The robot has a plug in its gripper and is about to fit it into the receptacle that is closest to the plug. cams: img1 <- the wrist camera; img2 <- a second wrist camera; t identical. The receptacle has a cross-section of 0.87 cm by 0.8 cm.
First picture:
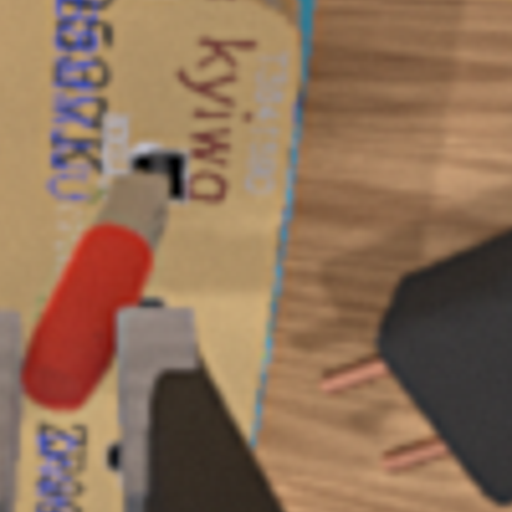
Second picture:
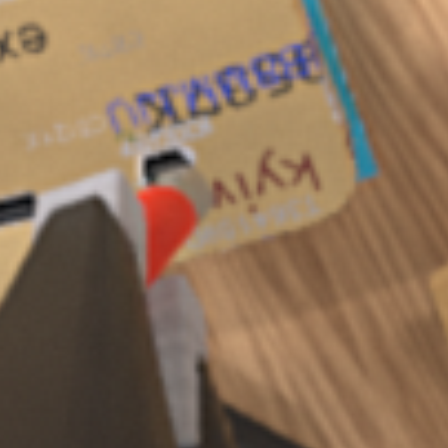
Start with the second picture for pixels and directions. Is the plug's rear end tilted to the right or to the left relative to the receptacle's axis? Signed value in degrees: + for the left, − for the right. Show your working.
Tip at [186, 188]
20 mm back along its center line: [147, 233]
If it were straight, that would be at [176, 251]
The difference has a component of 31.8 px to the left
At about 6.94 px/mm, that's 31.8 / 6.94 = 4.6 mm
Its rear end leans asin(4.6 / 20) = 13° that way, so its tip points to the right
Answer: 13
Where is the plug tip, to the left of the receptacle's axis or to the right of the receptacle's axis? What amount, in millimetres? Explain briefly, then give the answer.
Tip at [186, 188], receptacle at [167, 170]
Gap along the axis ≈ 11.8 mm
Pushed straight in, it lands at [190, 156]
Its miss has a component of 20.8 px to the right
Scale that way ≈ 5.9 px/mm
Offset = 20.8 / 5.9 = 3.5 mm
Answer: Right, 3.5 mm
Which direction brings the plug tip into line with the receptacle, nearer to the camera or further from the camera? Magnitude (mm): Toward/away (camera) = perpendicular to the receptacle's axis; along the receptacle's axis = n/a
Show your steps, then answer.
The second picture: tip at [186, 188], receptacle at [167, 170]
The first picture: tip at [143, 192], receptacle at [157, 175]
Let g be the gap along the axis, d the offset away from the second picture's camera, and s the offset to the right in the second picture
s ≈ 3.5 mm
In the second picture it looks 2.5 mm out along the axis: 0.47 g + 0.88 d - 0.02 s = 2.5
In the first picture it looks -1.5 mm across the axis (right is positive): 0.9 d + 0.44 s = -1.5
Solving: g = 11.8 mm, d = -3.4 mm
Answer: Further, 3.4 mm
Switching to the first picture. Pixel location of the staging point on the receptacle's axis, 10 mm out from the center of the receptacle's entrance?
[152, 213]
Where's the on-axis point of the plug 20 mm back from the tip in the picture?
[98, 292]
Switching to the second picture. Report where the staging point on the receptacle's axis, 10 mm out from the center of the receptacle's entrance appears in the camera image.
[162, 197]
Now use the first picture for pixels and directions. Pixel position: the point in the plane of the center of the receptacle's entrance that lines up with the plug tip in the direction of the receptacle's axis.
[149, 148]
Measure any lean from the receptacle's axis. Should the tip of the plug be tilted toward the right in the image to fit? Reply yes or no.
no
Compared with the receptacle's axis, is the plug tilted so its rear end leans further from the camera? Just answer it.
Yes
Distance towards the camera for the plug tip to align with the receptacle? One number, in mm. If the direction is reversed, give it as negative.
-4.7
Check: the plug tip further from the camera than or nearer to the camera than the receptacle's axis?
Nearer
